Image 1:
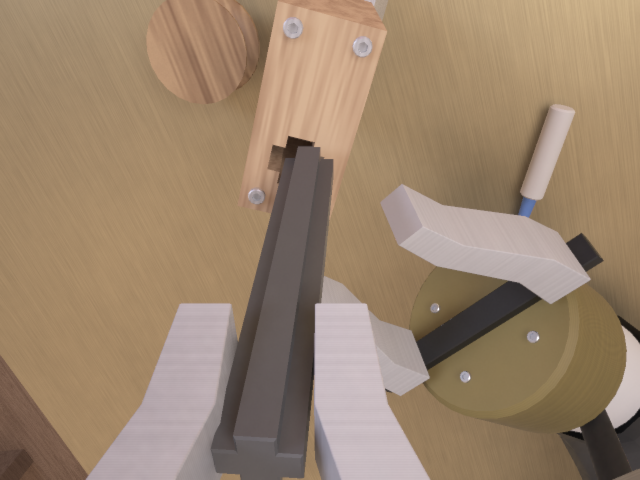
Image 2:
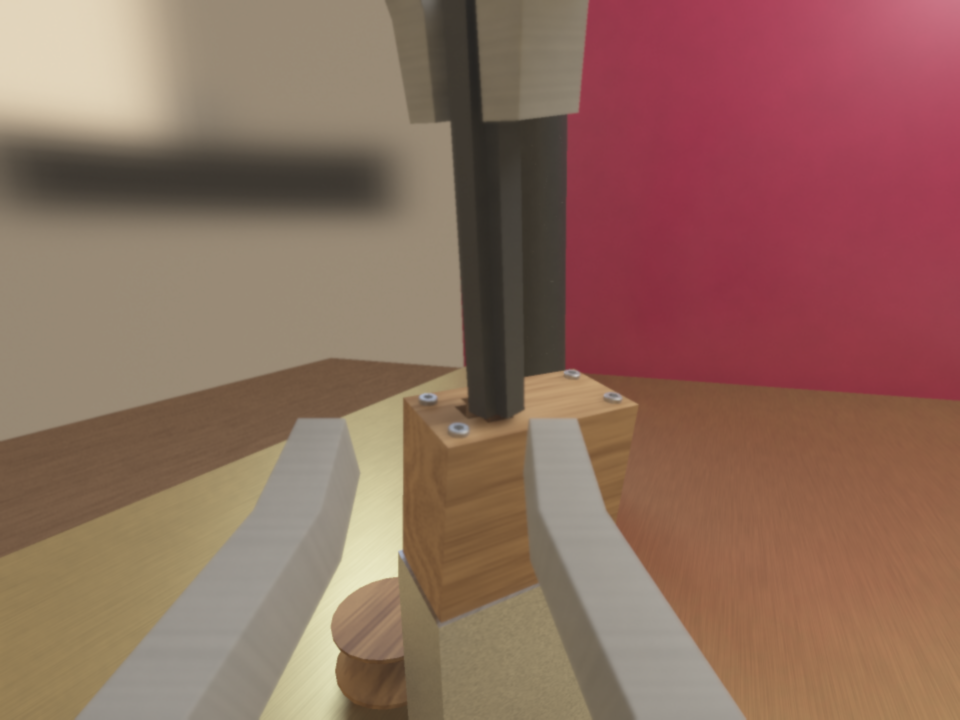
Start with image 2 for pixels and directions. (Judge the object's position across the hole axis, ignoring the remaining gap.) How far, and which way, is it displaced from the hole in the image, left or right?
2.9 mm right

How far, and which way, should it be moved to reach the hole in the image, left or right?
2.9 mm left

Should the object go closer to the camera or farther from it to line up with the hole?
Farther

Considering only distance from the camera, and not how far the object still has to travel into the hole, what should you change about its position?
Move it farther from the camera

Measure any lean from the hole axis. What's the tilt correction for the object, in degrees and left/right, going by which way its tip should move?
6° left

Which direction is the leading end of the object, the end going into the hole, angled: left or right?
right

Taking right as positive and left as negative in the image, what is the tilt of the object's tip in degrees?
6°

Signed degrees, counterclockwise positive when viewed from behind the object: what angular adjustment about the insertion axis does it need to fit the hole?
-14

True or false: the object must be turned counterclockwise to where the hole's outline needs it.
False
